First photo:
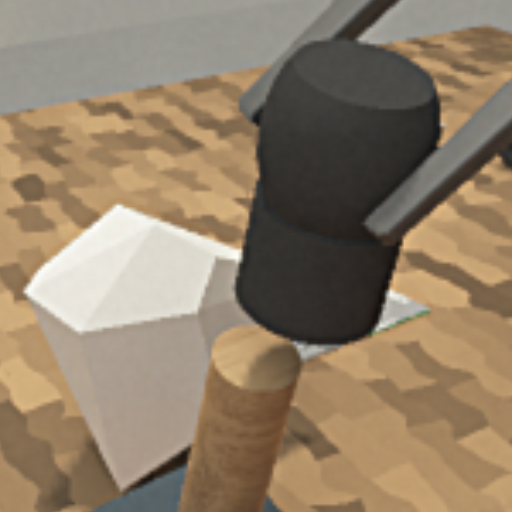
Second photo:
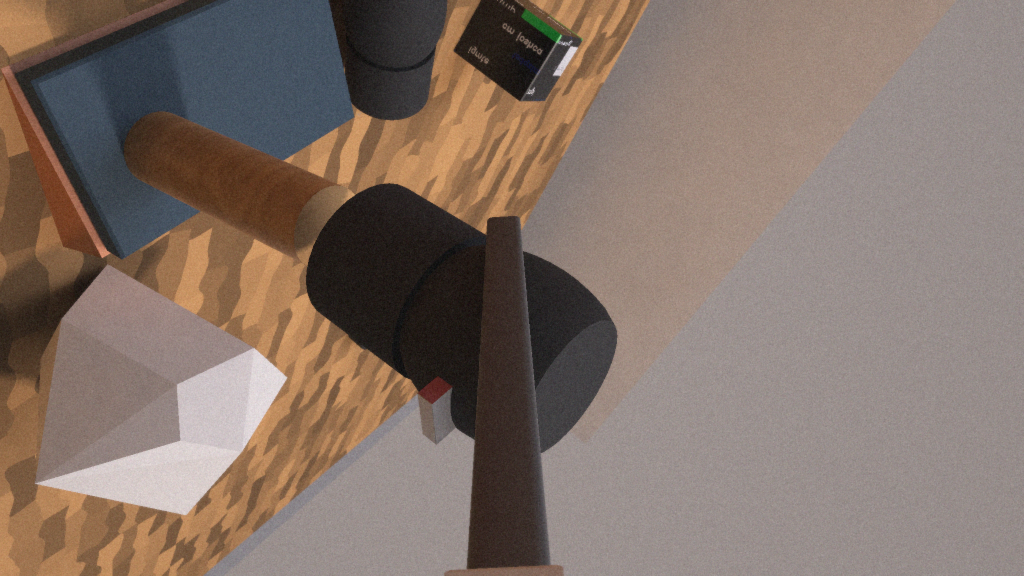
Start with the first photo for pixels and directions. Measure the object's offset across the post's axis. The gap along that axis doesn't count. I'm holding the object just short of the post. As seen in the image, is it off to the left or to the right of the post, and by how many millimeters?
To the right, 7.5 mm
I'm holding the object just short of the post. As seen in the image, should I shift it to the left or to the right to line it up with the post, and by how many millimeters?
To the left, 7.5 mm
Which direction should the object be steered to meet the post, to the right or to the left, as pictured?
It should be steered to the left.
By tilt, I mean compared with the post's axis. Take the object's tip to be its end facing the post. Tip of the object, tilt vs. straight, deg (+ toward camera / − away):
6.8°
